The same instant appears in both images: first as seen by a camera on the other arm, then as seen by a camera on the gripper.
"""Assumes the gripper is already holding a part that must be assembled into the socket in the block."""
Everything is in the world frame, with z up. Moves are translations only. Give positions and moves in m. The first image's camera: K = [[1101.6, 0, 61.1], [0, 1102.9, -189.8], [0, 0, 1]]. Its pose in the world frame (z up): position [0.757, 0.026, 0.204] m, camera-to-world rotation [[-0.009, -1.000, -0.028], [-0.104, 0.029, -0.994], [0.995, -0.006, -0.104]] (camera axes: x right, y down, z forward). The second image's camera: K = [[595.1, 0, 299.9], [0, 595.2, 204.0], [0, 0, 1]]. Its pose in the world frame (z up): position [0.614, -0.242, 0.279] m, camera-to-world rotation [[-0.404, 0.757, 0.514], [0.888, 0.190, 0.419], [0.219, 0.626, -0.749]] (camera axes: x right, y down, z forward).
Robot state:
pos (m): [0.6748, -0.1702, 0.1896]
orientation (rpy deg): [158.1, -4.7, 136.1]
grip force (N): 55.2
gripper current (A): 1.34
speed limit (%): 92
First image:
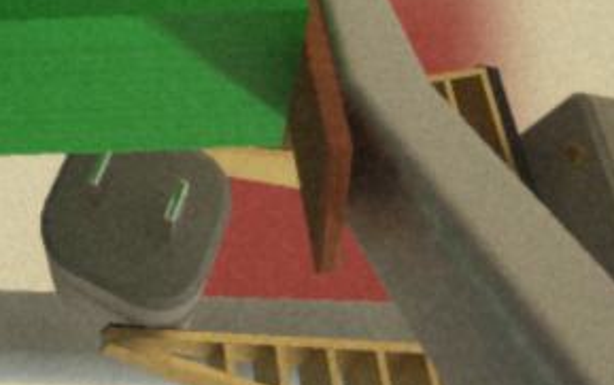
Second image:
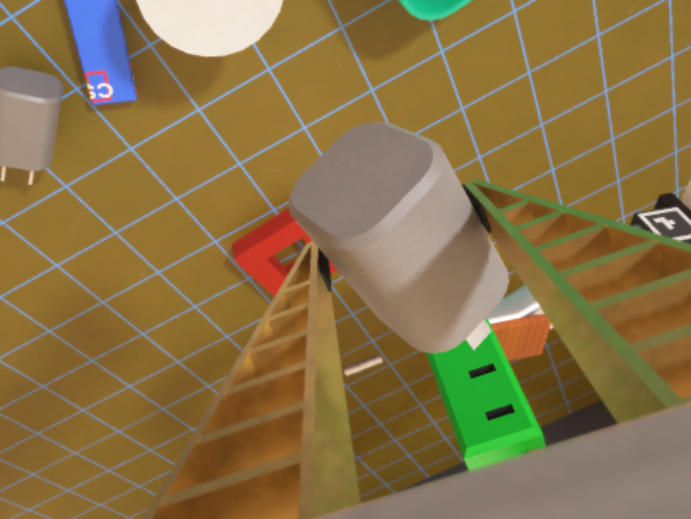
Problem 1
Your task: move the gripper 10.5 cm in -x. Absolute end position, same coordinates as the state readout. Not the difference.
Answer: [0.5698, -0.1702, 0.1896]

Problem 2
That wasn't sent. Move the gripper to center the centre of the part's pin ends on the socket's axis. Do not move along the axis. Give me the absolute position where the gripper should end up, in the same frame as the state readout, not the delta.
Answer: [0.6739, -0.1695, 0.1928]
